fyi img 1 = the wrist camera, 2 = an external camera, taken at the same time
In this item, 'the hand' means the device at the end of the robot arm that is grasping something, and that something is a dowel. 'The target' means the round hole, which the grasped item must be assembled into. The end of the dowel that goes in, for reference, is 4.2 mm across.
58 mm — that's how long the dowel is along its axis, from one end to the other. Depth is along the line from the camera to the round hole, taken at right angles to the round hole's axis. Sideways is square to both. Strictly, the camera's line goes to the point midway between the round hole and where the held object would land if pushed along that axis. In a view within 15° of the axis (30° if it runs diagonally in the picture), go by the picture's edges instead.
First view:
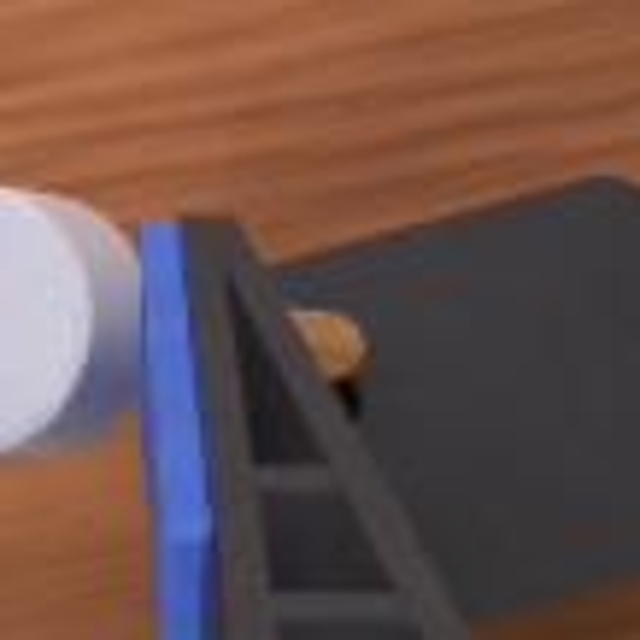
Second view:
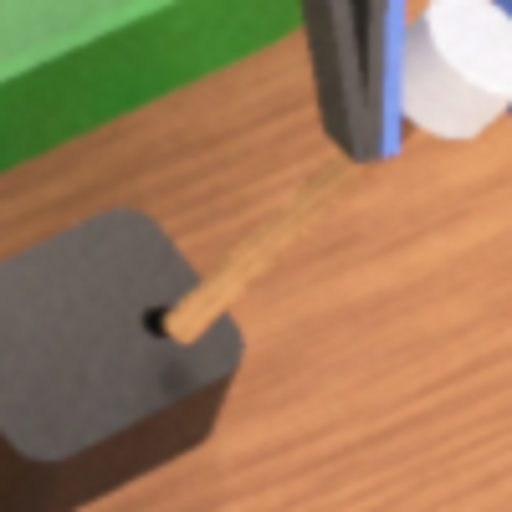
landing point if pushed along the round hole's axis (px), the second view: (173, 347)
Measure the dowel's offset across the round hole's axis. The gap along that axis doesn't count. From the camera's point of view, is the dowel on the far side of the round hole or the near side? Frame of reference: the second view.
The near side
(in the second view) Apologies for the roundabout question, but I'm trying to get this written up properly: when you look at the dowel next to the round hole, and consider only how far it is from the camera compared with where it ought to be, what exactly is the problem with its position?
It's too close to the camera
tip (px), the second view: (180, 327)
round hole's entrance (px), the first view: (326, 402)
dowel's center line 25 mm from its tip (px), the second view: (301, 212)
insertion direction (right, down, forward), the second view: [0.00, 0.55, 0.84]
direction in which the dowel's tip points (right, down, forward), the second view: [-0.40, 0.56, 0.72]
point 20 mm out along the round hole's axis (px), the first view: (360, 408)
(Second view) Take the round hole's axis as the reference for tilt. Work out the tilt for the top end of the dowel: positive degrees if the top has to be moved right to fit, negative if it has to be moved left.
-20°
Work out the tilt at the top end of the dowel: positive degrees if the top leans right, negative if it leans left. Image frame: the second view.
+20°
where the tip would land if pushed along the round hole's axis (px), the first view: (324, 345)
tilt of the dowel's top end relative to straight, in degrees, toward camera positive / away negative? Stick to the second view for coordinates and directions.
-14°
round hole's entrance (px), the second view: (161, 320)
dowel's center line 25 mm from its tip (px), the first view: (197, 336)
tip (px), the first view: (332, 345)
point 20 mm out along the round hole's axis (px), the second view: (191, 234)
